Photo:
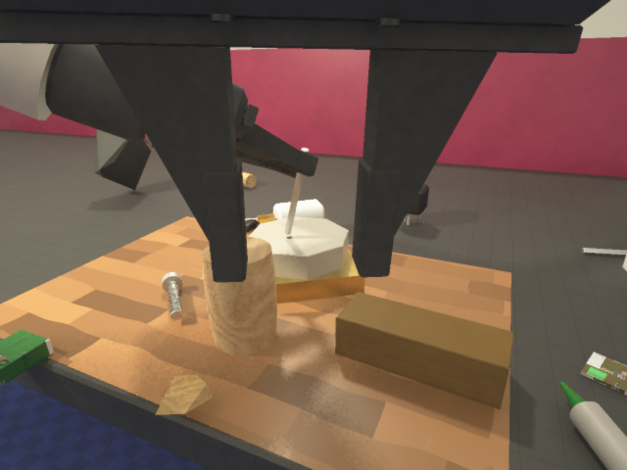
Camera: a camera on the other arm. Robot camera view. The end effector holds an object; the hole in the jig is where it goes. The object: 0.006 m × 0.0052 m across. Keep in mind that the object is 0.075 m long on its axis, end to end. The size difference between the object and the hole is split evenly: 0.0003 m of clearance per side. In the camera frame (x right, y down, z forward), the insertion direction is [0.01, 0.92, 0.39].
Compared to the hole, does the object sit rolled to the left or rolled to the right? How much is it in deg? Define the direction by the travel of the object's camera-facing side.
Hard to tell from this view: probably between 2° right and 65° right. I'd look again from closer, or from another side.

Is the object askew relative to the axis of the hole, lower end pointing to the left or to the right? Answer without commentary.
left

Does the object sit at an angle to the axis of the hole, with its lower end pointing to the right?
no

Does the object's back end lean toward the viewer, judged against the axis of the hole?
yes
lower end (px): (287, 233)
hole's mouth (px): (289, 237)
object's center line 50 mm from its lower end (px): (298, 180)
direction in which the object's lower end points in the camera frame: [-0.20, 0.78, 0.60]
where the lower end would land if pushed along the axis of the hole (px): (287, 237)
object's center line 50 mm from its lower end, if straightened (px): (285, 172)
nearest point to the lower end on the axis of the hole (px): (289, 232)
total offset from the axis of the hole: 1.7 mm
